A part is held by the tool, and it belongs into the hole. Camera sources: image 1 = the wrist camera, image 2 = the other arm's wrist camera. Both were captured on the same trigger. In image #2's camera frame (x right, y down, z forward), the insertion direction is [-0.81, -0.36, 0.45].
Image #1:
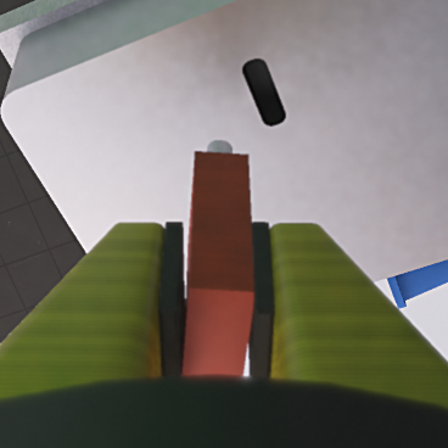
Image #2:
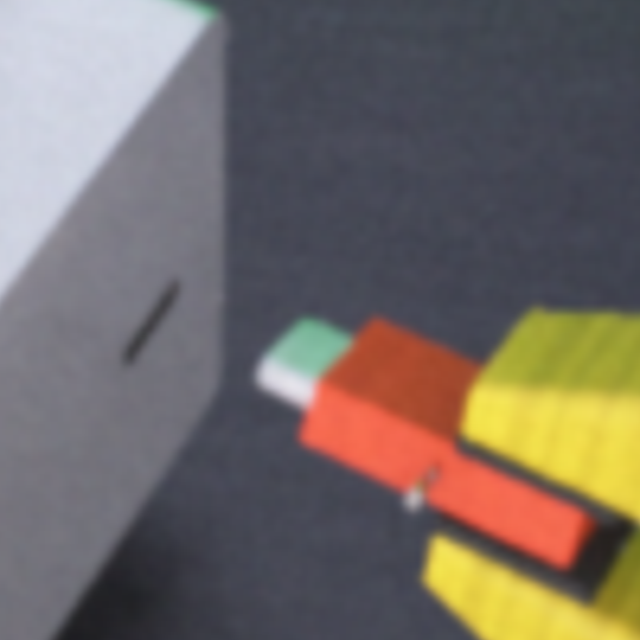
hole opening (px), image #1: (264, 93)
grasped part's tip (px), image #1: (217, 174)
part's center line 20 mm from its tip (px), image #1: (216, 259)
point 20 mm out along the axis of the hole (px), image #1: (275, 162)
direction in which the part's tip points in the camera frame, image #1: [0.02, -0.65, 0.76]
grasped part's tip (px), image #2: (282, 350)
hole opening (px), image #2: (152, 322)
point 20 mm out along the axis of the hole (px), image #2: (312, 406)
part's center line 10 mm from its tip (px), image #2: (368, 391)
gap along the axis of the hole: 16.5 mm
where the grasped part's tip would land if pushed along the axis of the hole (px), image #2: (147, 281)
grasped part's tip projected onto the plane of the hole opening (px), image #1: (213, 116)
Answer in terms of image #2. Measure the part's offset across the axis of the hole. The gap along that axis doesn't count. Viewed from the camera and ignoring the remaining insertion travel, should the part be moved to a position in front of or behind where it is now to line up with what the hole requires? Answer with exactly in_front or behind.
behind
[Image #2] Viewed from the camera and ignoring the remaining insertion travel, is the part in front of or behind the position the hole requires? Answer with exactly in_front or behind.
in_front
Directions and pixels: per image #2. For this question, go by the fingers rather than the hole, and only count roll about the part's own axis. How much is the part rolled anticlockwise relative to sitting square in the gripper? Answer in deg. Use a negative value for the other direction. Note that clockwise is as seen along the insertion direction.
-4
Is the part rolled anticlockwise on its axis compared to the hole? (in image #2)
no
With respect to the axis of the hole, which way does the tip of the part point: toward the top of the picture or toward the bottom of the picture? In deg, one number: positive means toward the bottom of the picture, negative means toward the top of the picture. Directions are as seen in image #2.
+2
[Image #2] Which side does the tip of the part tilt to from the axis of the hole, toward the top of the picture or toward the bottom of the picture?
down
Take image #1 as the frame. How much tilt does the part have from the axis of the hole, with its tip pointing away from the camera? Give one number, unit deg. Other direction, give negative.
+1
